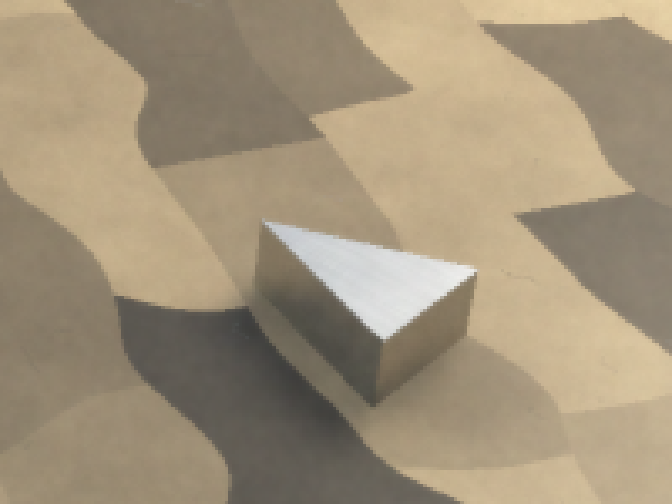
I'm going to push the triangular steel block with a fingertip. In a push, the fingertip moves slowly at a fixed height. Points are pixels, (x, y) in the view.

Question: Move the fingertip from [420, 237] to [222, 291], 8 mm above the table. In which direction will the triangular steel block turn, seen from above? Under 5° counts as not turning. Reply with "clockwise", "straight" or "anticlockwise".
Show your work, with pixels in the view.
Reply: In the view, it goes mostly left.
The center of mass is at [368, 309]. Projected to the push's height, it's at [367, 313].
The push's line passes above the center of mass.
Pushing left, above the center of mass, turns it counterclockwise.
Answer: anticlockwise
